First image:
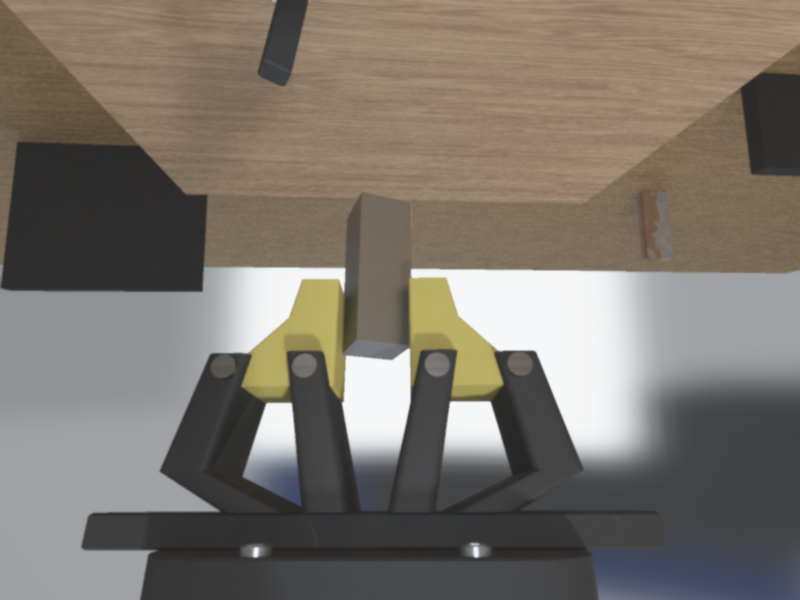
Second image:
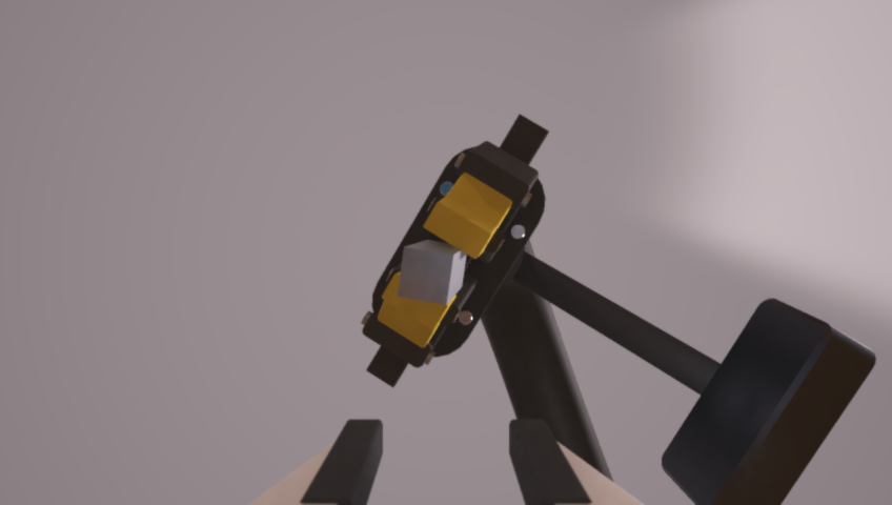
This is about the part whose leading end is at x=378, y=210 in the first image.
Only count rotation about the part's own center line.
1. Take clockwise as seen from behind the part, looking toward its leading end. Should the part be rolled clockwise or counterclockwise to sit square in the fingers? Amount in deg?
23 deg counterclockwise

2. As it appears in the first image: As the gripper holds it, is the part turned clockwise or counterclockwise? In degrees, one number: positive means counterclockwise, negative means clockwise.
-23
